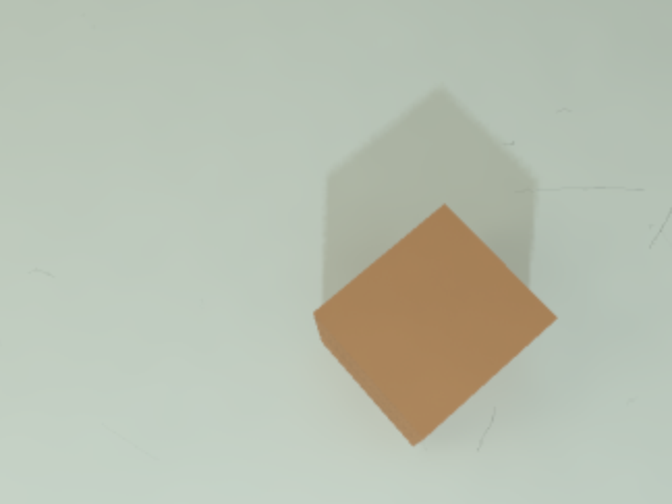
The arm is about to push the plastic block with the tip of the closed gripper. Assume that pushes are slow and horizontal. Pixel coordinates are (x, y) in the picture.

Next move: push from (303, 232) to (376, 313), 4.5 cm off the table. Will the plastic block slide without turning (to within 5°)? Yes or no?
No
